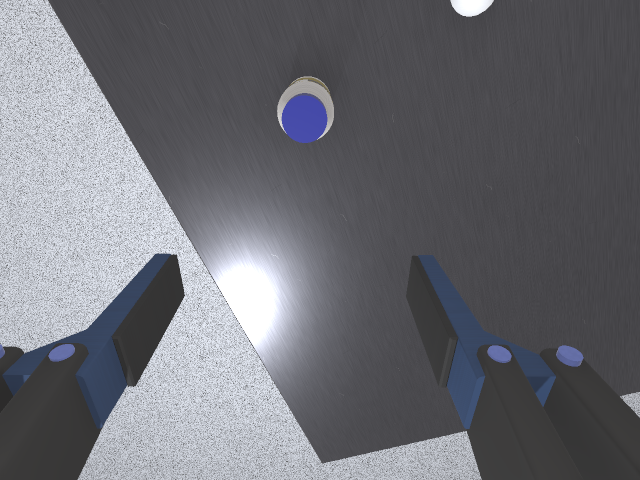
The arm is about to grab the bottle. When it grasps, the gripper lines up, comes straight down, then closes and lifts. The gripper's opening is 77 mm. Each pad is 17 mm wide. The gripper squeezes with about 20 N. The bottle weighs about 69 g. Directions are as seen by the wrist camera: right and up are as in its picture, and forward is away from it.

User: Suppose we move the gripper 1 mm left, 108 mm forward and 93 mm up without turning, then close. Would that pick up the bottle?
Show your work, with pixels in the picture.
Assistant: Open fingertips: (244, 111) and (365, 113)
Their height above the table: 83 mm
Way in: clear.
The fingers overlap it by 12 mm from their tips.
Width at the pads: 27 mm
Once gripped, the pads press on it head-on.
Weight: about 69 g
Center of mass: (306, 108), 3 mm horizontally from the middle of where it's gripped
The pads can hold that.
Answer: Yes
